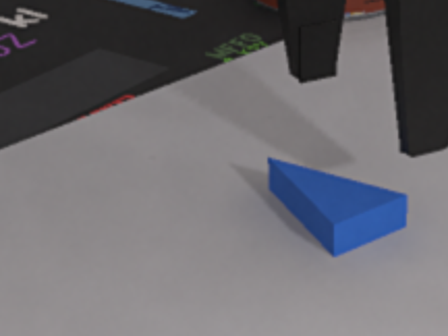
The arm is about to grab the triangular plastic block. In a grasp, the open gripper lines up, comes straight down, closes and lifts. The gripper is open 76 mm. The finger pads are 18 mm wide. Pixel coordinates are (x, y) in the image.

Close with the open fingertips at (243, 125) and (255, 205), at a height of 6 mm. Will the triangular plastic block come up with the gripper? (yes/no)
no
